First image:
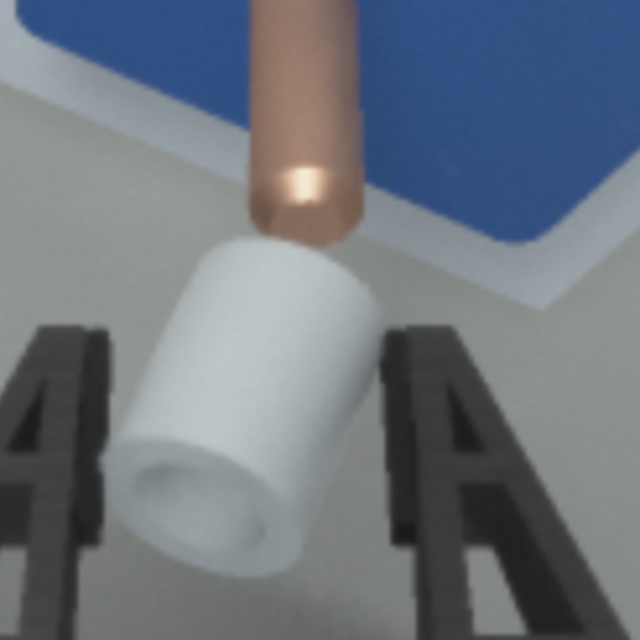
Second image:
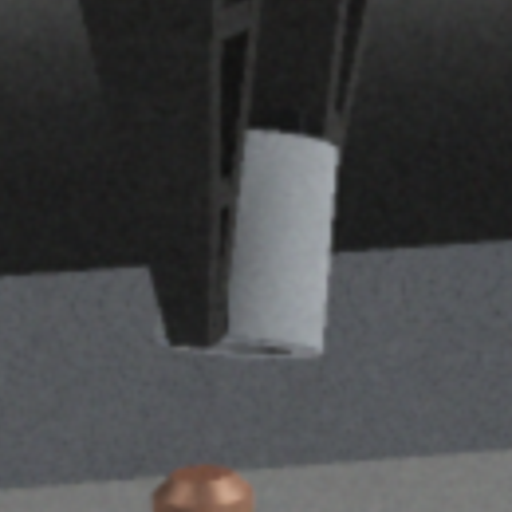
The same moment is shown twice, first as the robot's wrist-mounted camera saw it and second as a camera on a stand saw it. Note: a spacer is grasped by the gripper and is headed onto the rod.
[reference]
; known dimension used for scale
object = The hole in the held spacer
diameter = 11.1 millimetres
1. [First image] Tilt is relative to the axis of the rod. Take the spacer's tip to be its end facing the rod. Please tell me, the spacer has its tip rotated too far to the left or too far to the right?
Too far to the right.
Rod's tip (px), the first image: (307, 225)
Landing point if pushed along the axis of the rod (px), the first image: (289, 193)
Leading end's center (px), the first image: (291, 309)
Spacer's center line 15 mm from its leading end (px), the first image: (228, 445)
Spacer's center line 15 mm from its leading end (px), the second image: (249, 205)
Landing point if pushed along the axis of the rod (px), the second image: (244, 471)
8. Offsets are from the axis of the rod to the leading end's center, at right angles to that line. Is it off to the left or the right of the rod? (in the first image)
left
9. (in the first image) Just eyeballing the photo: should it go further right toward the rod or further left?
It should go further right.
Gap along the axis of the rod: 13 mm
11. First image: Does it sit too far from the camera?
No.
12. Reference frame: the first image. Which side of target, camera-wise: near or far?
Near.
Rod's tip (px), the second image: (201, 473)
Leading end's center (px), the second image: (238, 348)
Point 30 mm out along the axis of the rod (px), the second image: (186, 191)
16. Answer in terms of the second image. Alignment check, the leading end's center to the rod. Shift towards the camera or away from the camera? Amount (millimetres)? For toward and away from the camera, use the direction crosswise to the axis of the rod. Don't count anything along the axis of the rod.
0 mm
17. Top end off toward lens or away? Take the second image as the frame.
away
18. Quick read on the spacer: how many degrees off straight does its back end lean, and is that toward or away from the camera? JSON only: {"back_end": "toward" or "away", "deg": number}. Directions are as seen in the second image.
{"back_end": "away", "deg": 19}
